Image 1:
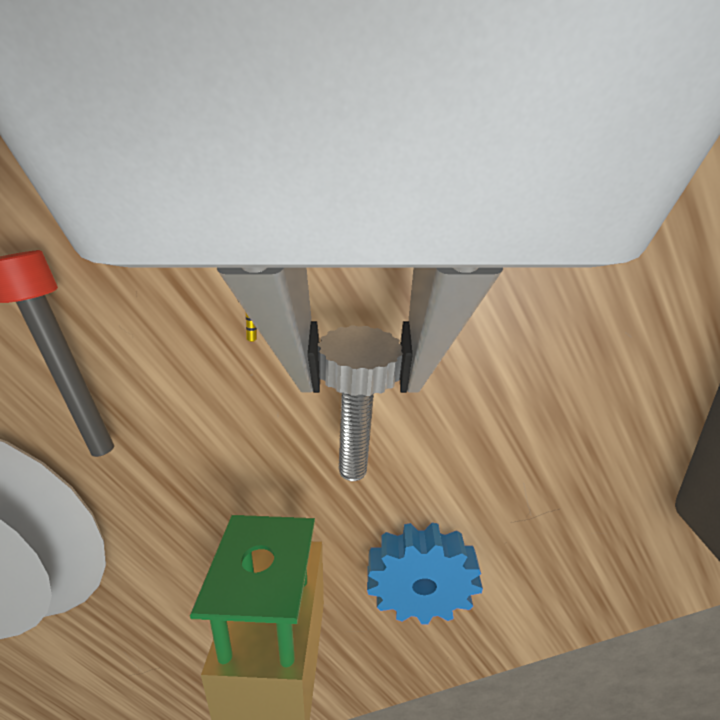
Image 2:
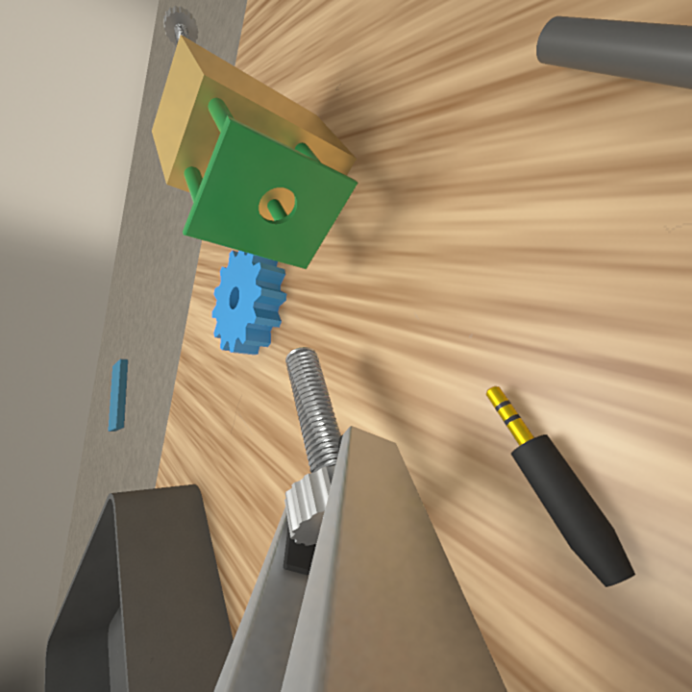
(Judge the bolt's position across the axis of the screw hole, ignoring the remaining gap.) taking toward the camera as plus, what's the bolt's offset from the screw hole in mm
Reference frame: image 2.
-31.8 mm

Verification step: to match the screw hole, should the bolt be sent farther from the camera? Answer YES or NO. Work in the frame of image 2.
NO

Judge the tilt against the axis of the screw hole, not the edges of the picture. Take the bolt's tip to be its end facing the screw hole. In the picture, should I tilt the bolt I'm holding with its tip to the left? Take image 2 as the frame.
Yes

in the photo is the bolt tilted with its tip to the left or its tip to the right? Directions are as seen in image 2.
right

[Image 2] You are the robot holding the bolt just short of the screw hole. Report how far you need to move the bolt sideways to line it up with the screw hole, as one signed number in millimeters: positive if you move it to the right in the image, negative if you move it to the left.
+13.5 mm

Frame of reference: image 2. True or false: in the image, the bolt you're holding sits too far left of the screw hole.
True

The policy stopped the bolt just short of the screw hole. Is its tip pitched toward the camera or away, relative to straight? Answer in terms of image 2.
Its tip is pitched away from the camera.

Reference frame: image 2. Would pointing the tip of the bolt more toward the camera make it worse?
No
